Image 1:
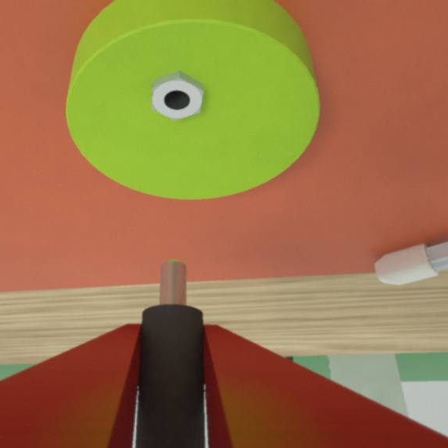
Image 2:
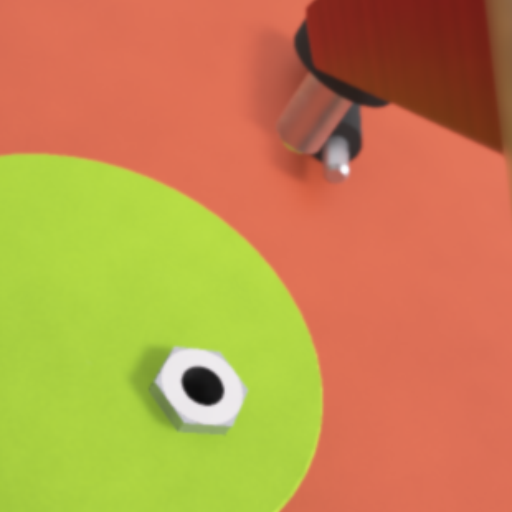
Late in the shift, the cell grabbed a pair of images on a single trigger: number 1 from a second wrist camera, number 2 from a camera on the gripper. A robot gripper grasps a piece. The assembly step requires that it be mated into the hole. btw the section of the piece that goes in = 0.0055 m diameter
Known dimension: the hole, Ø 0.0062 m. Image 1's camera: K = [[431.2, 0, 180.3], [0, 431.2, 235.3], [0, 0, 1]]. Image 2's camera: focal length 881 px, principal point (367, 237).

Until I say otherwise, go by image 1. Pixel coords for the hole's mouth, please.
(177, 100)
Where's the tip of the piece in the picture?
(173, 263)
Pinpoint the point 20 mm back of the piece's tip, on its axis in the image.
(171, 360)
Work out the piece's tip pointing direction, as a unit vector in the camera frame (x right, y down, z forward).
[0.01, -0.88, 0.47]
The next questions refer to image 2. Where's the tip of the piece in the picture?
(294, 140)
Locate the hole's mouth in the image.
(202, 385)
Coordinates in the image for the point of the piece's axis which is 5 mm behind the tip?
(316, 107)
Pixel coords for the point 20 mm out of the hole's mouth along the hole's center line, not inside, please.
(272, 296)
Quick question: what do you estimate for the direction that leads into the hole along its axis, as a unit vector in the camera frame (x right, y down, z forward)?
[-0.52, 0.63, 0.57]
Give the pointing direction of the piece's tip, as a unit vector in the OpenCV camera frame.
[-0.52, 0.63, 0.57]
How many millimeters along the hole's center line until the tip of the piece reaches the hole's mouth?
37.5 mm
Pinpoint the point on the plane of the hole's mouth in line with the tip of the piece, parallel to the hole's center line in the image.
(161, 334)
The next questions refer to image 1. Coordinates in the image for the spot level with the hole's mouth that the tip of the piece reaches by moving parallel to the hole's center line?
(176, 127)
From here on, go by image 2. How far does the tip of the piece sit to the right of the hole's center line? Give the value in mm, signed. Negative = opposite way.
-8.5
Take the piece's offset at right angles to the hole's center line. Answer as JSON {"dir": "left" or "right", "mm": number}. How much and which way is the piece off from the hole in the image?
{"dir": "left", "mm": 8.5}
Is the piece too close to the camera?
No.
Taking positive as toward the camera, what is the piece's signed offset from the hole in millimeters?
-3.2 mm
